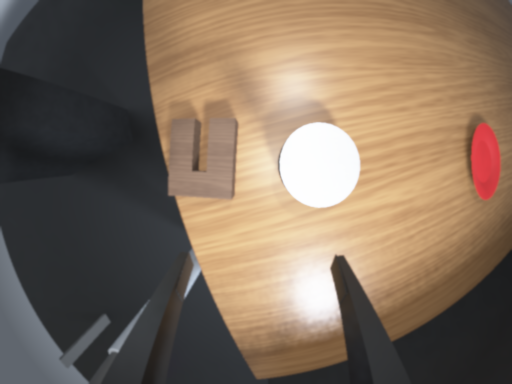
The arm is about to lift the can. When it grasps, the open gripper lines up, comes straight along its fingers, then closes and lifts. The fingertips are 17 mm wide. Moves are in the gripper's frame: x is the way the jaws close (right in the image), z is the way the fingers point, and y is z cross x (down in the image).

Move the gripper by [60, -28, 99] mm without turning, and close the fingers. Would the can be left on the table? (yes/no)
no

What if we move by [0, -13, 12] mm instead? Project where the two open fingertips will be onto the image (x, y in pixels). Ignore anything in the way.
[192, 235] and [332, 238]

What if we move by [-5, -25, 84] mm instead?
[206, 175] and [311, 177]
